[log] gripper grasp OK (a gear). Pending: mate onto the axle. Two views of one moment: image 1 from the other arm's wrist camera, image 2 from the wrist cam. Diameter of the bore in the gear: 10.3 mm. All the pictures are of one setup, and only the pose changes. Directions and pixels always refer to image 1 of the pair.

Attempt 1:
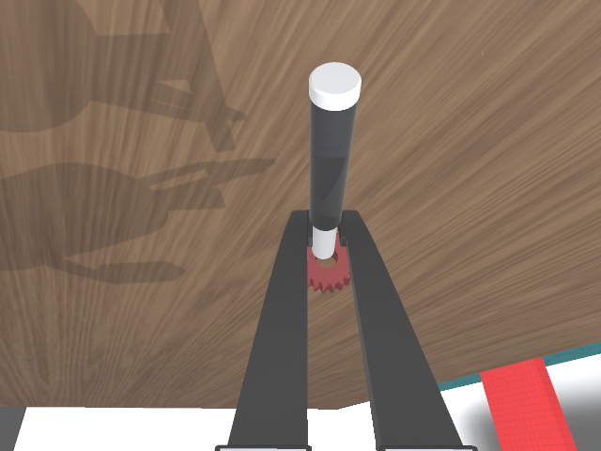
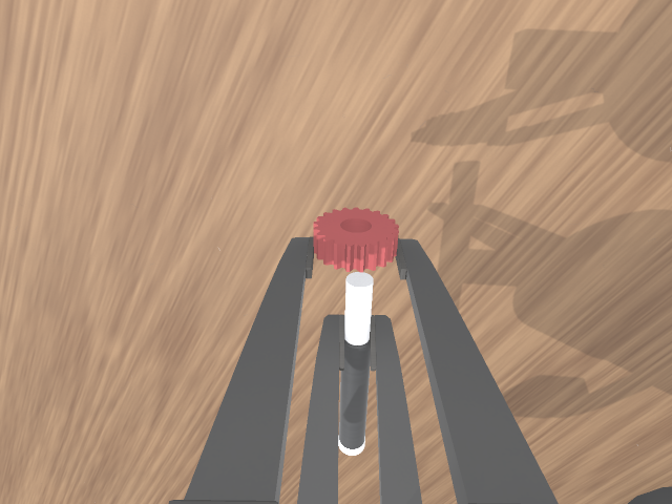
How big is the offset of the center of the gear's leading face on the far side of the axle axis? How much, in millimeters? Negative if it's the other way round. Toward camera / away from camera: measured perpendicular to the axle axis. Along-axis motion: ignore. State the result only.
+1.6
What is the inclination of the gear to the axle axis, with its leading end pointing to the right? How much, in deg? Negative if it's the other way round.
0.0
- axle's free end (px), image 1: (323, 248)

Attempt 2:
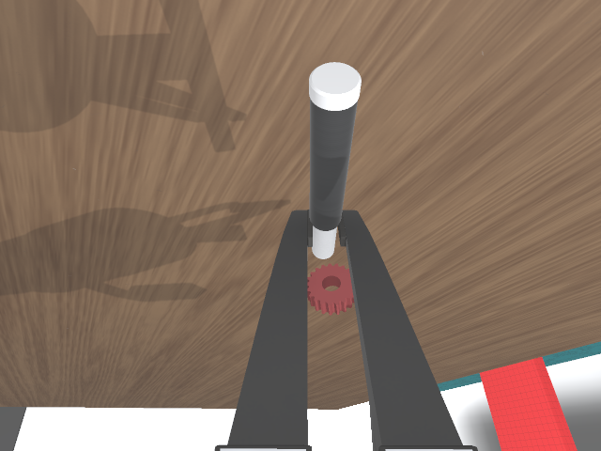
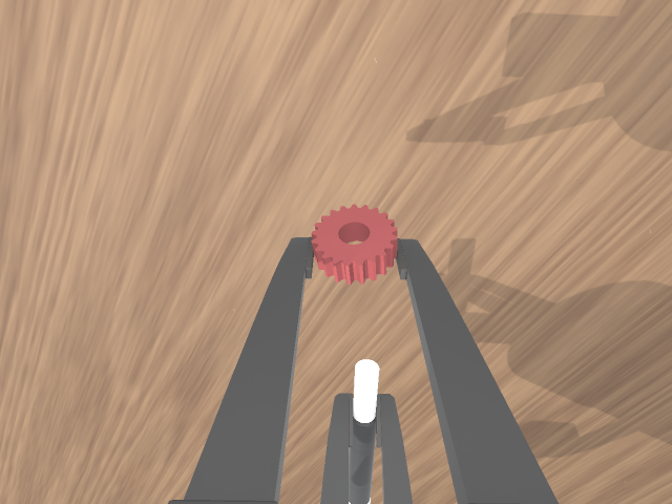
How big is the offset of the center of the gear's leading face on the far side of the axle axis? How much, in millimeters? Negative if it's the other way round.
+4.3
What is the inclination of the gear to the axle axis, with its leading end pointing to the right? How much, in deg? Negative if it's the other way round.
-8.2
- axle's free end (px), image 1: (323, 248)

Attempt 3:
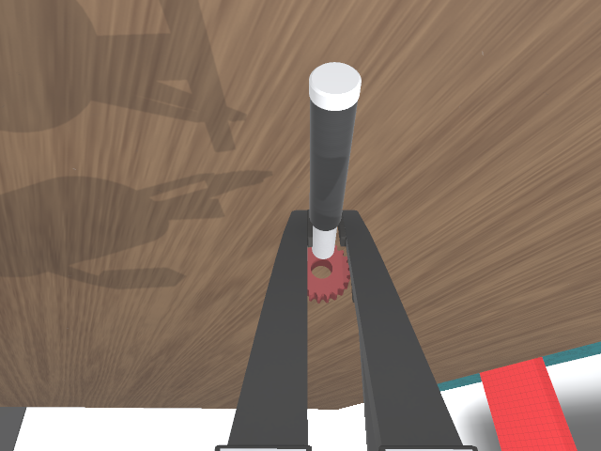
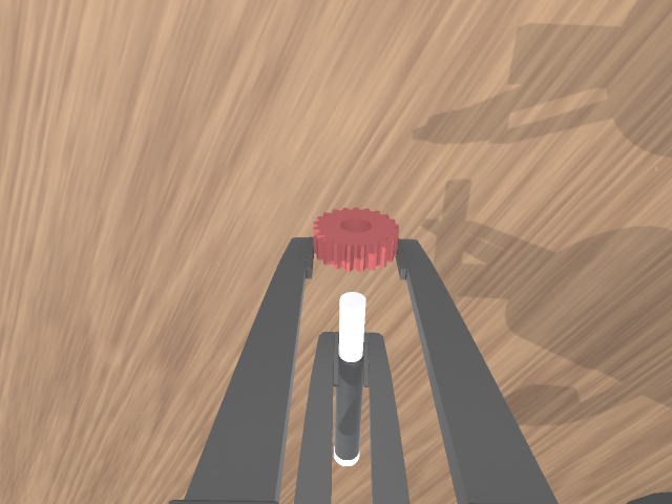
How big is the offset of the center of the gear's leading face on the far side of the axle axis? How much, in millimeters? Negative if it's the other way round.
0.0
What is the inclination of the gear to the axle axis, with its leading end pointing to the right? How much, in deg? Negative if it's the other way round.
0.0
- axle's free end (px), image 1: (323, 248)
